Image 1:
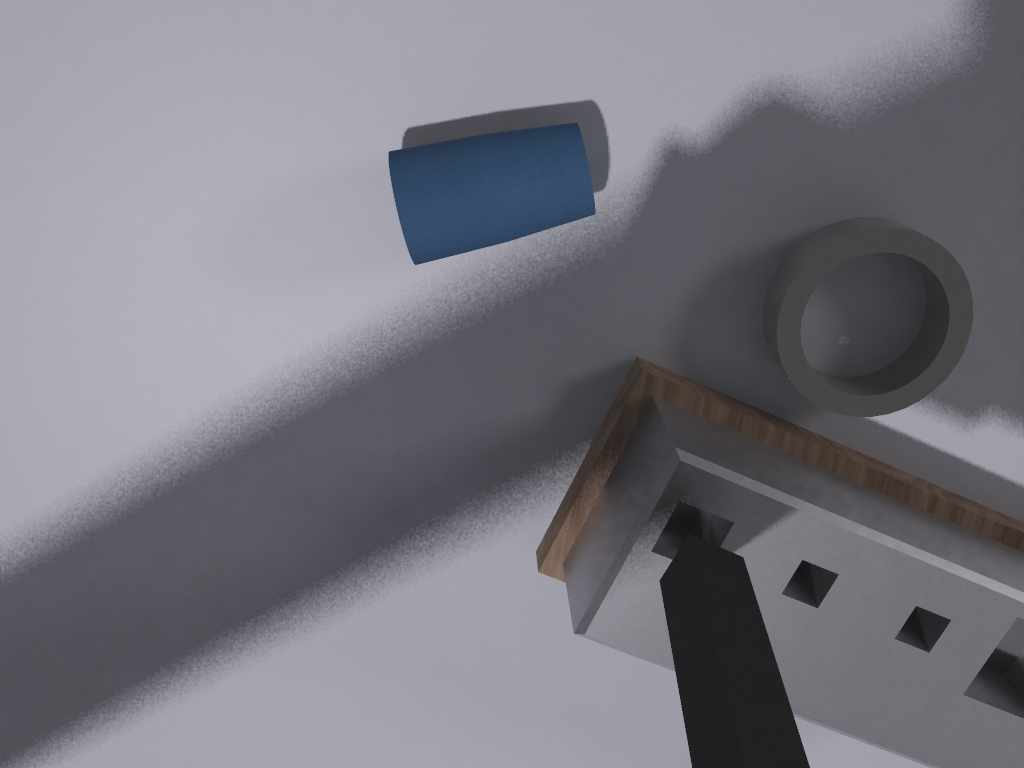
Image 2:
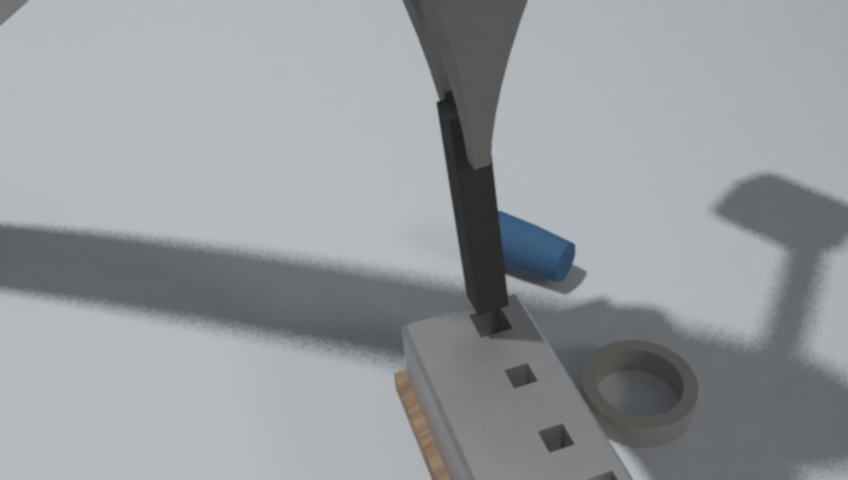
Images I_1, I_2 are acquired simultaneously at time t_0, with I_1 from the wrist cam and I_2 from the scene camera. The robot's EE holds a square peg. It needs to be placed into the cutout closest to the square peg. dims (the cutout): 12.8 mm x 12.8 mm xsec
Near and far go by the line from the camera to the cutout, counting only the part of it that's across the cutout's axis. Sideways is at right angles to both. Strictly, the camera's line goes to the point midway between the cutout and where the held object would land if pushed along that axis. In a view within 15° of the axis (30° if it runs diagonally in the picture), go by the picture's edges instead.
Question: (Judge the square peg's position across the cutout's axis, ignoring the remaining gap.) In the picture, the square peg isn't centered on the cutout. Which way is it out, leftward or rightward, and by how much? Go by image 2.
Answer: Leftward, 1.0 mm
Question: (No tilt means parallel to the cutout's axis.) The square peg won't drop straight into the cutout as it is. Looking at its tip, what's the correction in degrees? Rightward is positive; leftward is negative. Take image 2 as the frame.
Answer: -5°
